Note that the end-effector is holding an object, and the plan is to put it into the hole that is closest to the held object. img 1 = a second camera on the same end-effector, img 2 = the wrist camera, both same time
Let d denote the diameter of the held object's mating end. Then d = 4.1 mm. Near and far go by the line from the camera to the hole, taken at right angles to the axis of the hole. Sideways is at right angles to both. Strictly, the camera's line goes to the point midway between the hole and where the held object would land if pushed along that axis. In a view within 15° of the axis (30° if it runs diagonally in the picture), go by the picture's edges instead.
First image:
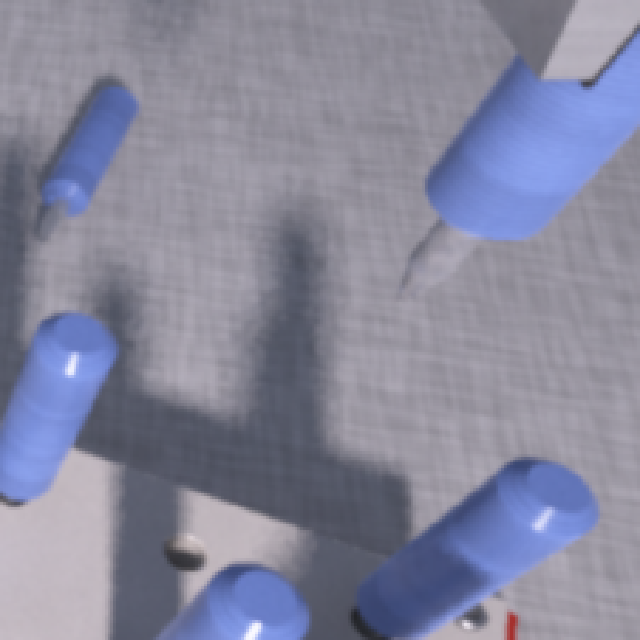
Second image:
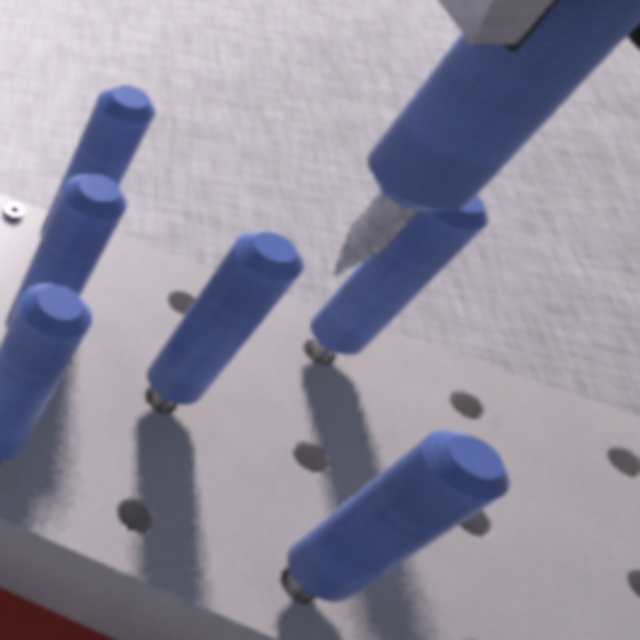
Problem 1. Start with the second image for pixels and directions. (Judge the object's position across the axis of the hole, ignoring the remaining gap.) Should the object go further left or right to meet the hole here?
right

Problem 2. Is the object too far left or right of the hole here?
left

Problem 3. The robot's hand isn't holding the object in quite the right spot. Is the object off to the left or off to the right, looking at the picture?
It's off to the left.
